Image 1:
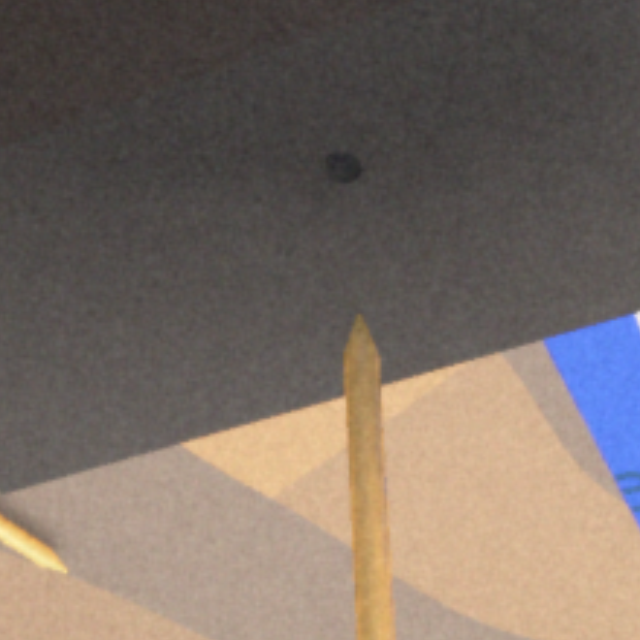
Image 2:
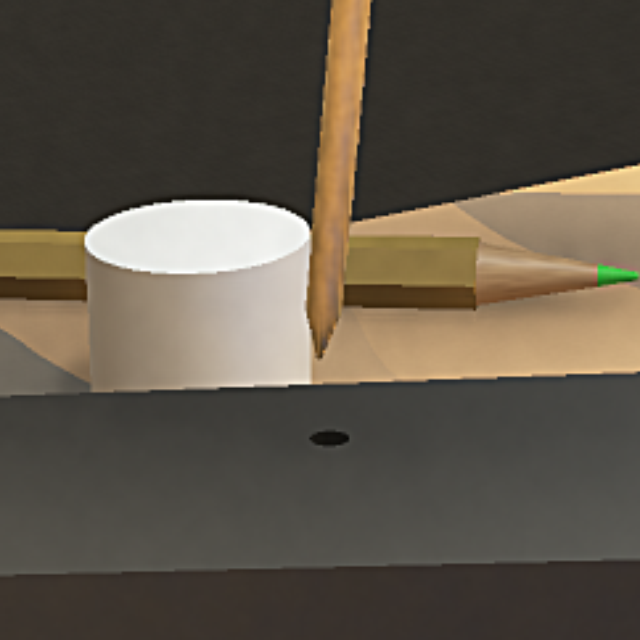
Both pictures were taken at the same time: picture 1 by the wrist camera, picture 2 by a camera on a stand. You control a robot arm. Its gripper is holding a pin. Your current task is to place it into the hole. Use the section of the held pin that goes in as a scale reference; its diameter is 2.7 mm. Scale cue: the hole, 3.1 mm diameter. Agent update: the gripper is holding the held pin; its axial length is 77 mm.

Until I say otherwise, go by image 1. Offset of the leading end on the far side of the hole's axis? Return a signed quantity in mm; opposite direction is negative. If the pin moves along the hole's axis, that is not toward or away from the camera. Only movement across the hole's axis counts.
5.9

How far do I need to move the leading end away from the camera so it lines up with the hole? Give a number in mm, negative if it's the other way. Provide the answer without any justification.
-5.9

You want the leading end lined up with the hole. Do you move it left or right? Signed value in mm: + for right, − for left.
-2.3

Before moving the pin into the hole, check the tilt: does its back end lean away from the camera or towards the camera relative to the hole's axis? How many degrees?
0°

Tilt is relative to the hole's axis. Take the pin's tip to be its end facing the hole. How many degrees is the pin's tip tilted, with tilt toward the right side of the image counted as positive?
-6°

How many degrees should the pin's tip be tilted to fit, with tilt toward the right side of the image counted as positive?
6°
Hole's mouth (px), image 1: [341, 167]
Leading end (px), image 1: [359, 315]
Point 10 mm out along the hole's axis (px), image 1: [333, 260]
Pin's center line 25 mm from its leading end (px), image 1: [373, 579]
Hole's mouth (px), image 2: [329, 438]
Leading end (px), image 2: [319, 358]
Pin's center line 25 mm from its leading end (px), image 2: [347, 47]
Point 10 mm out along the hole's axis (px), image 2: [329, 322]
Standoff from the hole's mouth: 9.5 mm
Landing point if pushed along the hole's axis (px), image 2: [320, 470]
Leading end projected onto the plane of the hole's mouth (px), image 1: [366, 228]

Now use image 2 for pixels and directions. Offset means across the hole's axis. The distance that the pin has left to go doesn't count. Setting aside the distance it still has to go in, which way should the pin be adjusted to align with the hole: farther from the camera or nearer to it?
Farther

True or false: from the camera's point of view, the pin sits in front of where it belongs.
True
